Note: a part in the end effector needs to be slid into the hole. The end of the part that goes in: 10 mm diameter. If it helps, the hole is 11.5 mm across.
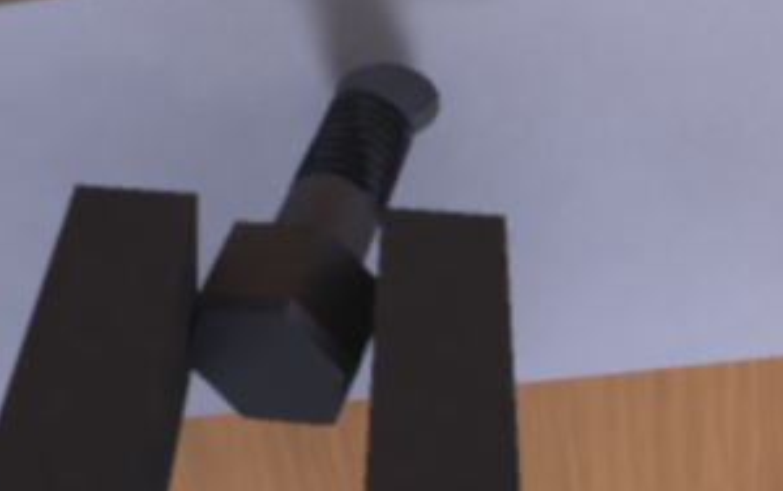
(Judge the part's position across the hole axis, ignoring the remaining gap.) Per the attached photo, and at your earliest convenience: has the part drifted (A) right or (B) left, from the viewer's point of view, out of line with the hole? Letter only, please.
B

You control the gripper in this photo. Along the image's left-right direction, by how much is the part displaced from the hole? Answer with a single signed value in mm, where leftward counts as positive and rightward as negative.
+1.5 mm

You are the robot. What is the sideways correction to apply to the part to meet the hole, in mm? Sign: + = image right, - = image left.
+1.5 mm

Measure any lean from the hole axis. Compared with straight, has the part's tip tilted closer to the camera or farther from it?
Farther from the camera.

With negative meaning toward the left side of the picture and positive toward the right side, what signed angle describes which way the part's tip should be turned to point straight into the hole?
-14°

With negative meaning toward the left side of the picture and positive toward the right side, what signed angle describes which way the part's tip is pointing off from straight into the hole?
+14°
